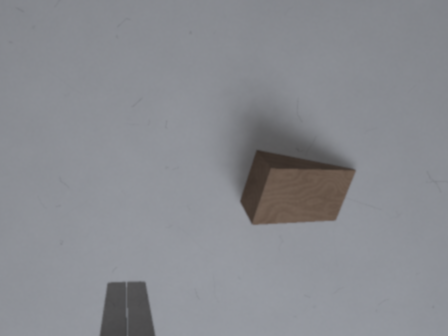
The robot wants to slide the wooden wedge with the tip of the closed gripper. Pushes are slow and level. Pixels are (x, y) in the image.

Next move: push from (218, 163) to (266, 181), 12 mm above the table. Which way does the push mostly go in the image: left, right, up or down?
right

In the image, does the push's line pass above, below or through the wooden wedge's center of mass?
Through it

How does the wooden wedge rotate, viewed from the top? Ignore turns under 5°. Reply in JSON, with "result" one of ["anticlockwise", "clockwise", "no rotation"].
{"result": "no rotation"}
